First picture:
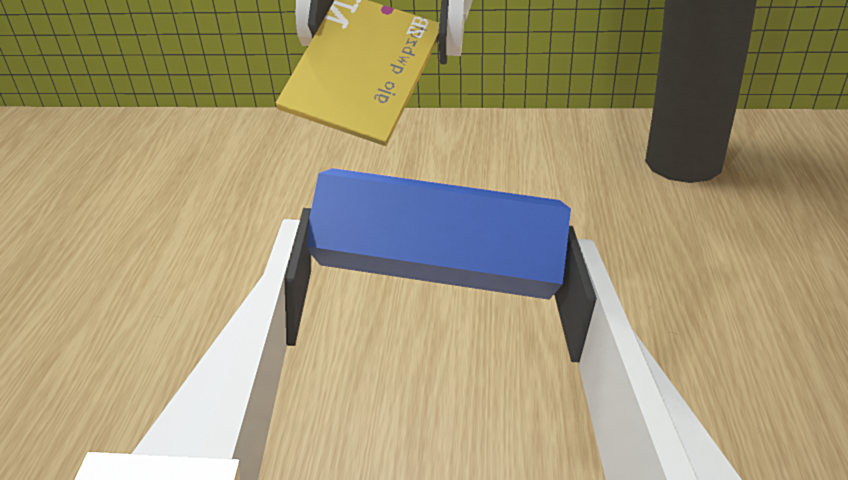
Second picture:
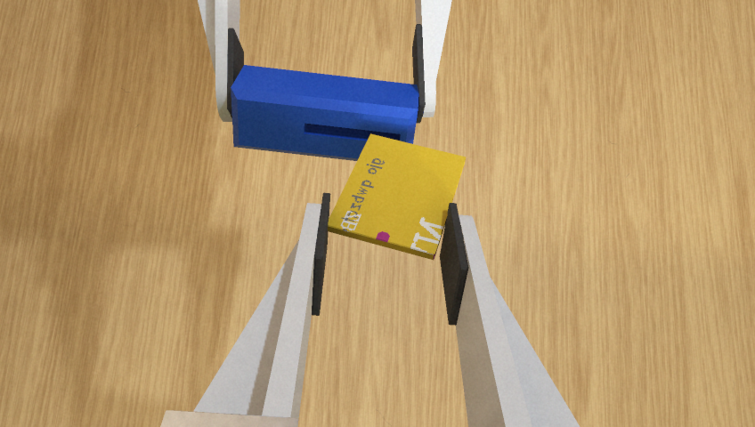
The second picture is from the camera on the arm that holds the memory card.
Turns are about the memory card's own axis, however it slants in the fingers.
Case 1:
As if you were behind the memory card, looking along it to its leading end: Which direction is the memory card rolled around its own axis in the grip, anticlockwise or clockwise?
anticlockwise
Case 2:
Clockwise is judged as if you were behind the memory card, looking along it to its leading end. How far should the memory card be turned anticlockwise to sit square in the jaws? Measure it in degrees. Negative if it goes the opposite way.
-2
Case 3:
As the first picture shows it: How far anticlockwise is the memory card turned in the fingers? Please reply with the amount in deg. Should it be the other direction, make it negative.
-2
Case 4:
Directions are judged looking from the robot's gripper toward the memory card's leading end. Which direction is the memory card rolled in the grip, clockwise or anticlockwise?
anticlockwise
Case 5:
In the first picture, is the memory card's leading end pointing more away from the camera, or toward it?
toward
